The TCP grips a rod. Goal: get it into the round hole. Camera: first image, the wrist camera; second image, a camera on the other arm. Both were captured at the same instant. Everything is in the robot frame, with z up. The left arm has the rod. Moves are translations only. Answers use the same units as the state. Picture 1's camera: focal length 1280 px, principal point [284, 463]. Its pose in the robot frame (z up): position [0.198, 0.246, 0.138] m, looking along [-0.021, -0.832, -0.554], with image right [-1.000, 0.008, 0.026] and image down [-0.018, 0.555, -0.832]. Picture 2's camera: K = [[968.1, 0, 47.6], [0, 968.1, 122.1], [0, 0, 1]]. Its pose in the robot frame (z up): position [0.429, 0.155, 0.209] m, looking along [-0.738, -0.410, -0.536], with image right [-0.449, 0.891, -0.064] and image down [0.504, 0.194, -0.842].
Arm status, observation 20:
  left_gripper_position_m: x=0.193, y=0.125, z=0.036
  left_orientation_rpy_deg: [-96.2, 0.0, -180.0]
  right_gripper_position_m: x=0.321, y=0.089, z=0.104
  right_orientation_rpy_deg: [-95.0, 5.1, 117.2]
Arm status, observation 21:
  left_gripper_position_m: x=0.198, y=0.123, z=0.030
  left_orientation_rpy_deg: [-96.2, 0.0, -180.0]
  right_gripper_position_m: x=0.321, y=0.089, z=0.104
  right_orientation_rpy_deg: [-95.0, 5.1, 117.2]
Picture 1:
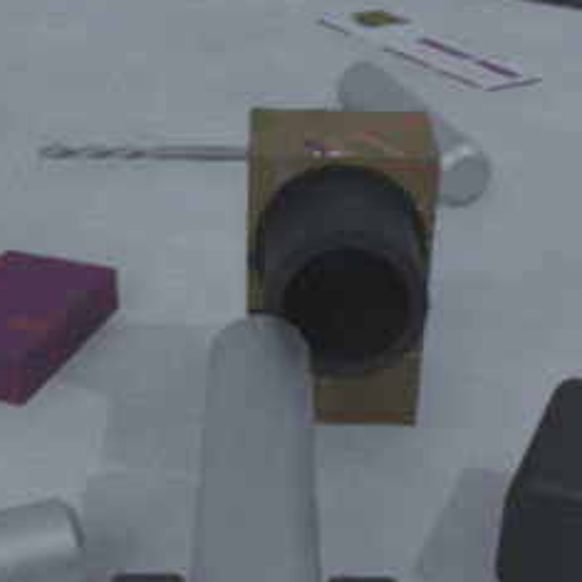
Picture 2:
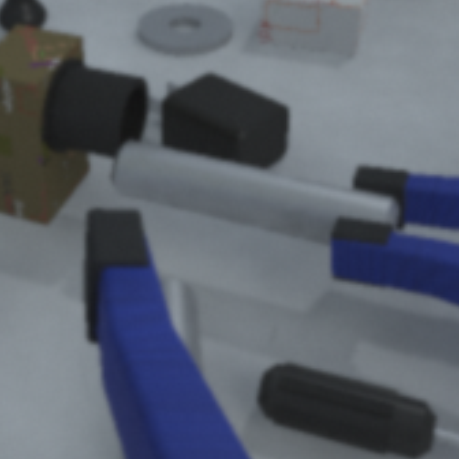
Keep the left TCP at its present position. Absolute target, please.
x=0.198, y=0.123, z=0.030

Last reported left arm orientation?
[-96.2, 0.0, -180.0]

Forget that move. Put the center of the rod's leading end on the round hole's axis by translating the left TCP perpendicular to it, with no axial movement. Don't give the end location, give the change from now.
x=-0.015, y=0.000, z=0.009
